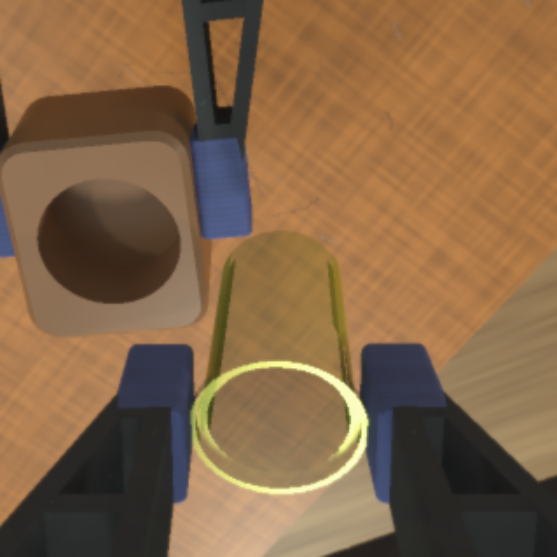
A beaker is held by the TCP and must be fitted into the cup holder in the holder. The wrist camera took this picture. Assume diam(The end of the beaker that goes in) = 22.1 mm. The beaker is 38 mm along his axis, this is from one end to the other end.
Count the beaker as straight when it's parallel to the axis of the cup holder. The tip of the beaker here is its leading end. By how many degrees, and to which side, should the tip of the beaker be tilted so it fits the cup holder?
2.0° to the left
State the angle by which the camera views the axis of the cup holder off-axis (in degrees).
30.5°
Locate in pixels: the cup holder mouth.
[109, 243]
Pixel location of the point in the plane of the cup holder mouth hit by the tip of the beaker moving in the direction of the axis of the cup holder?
[279, 246]
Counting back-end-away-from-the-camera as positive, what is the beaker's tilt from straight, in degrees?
4.4 degrees
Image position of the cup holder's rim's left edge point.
[37, 236]
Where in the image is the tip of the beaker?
[281, 280]
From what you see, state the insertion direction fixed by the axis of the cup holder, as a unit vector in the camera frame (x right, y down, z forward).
[0.01, -0.44, 0.90]
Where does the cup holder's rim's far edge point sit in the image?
[105, 303]
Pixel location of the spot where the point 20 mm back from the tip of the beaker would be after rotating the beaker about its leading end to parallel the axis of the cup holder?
[285, 344]
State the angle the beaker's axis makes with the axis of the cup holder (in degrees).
4.9°
